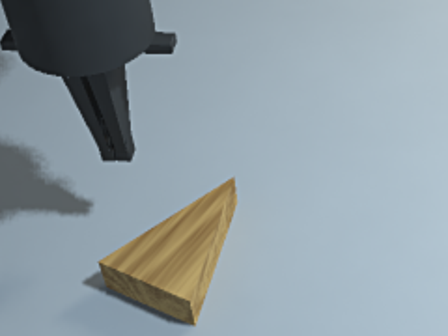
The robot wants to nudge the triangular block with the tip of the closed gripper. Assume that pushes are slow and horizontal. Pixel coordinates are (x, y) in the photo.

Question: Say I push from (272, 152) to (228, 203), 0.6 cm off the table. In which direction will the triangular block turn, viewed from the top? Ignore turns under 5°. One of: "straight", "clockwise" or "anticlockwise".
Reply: straight
